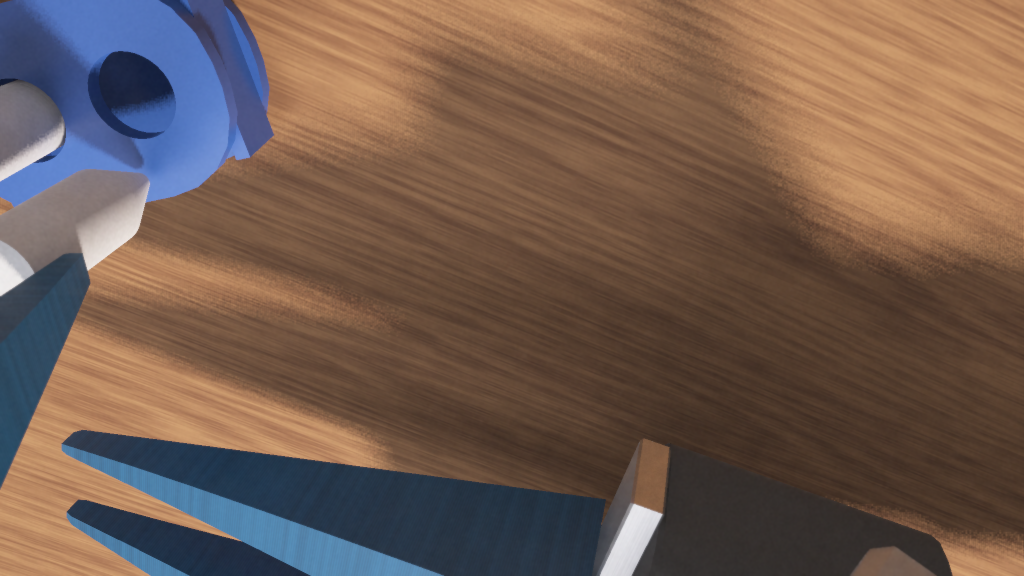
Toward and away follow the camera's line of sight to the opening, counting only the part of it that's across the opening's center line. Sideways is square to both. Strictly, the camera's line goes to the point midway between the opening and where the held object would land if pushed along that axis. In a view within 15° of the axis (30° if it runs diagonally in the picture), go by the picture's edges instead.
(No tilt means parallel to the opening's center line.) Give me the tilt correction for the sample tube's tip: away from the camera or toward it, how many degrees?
Away from the camera, 3°
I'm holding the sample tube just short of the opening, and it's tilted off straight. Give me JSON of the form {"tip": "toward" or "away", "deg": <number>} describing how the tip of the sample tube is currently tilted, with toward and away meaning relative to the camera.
{"tip": "toward", "deg": 3}
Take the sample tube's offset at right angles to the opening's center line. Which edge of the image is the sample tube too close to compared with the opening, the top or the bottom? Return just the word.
bottom
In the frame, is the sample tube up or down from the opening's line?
It's down from the line in the frame.
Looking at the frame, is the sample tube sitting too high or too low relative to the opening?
Too low
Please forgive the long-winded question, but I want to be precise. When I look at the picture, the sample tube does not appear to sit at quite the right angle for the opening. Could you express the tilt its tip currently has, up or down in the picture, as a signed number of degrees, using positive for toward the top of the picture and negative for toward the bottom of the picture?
-2°
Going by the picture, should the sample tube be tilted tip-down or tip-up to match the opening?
tip-up
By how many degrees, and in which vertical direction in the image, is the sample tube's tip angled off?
2° down
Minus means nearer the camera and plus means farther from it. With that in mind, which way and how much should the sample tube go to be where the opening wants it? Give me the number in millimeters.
-8.3 mm
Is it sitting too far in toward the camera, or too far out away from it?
Too far out away from it
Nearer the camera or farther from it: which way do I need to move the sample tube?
Nearer the camera.
